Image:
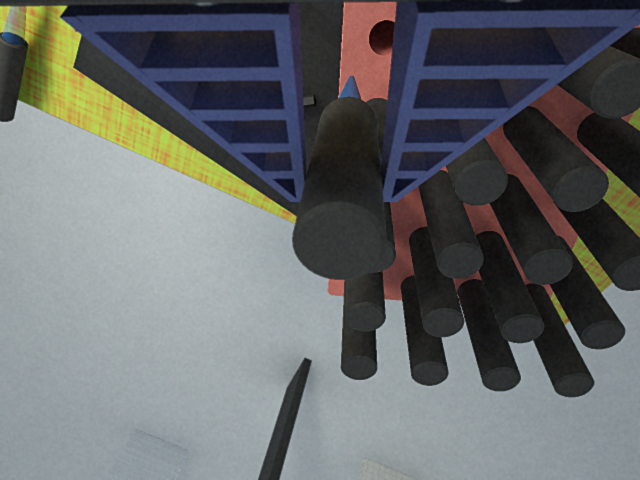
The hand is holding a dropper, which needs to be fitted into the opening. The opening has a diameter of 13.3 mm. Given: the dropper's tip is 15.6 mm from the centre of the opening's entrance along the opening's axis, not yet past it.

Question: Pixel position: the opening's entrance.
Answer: (385, 38)

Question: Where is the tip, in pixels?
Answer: (351, 78)

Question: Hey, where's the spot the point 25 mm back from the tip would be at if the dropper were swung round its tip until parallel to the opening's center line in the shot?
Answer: (350, 97)

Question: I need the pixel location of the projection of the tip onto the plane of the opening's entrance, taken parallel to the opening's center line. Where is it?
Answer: (352, 68)

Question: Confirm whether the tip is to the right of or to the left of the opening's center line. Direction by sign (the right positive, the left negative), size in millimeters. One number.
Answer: -12.9

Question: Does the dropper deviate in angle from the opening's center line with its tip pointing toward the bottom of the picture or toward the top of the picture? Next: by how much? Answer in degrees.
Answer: 0 deg

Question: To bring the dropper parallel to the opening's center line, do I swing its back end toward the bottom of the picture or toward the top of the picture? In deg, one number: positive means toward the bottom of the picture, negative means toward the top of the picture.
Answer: 0

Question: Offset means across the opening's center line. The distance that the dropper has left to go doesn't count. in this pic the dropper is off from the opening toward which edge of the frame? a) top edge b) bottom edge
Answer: b

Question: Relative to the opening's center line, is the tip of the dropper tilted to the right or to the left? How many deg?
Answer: 0 deg
